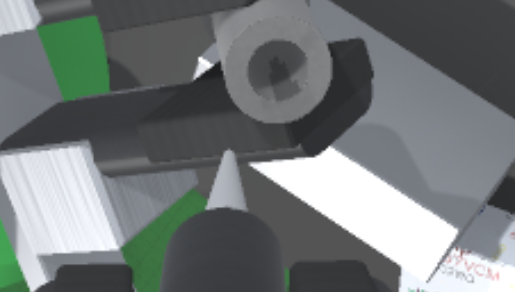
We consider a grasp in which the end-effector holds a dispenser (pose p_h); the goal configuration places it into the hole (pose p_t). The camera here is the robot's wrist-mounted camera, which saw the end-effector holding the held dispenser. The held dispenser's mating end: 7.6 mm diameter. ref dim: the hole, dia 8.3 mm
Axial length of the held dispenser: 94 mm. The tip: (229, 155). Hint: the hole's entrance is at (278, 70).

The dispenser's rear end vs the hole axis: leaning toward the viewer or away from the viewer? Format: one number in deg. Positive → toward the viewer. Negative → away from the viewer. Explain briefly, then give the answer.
Tip at (229, 155)
30 mm back along its center line: (225, 230)
If it were straight, that would be at (244, 231)
The difference has a component of 5.5 px toward the viewer
At about 8.0 px/mm, that's 5.5 / 8.0 = 0.7 mm
Its rear end leans asin(0.7 / 30) = 1° that way, so its tip points away from the viewer
=> 1
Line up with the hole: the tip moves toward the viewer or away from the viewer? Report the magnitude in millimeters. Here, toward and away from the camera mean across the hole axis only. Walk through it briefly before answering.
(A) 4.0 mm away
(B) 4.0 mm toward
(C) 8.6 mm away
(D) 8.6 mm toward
Tip at (229, 155), hole at (278, 70)
Gap along the axis ≈ 2.5 mm
Pushed straight in, it lands at (228, 149)
Its miss has a component of 62.1 px away from the viewer
Scale that way ≈ 7.18 px/mm
Offset = 62.1 / 7.18 = 8.6 mm
=> D
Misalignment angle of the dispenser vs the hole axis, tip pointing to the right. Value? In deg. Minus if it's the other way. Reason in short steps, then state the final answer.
Tip at (229, 155)
30 mm back along its center line: (225, 230)
If it were straight, that would be at (244, 231)
The difference has a component of 17.6 px to the left
At about 8.51 px/mm, that's 17.6 / 8.51 = 2.1 mm
Its rear end leans asin(2.1 / 30) = 4° that way, so its tip points to the right
=> 4
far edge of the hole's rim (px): (285, 99)
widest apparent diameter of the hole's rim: 63 px
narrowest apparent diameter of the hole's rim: 60 px
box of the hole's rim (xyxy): [247, 39, 309, 101]
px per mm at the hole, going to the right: 7.5
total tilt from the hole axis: 4 deg
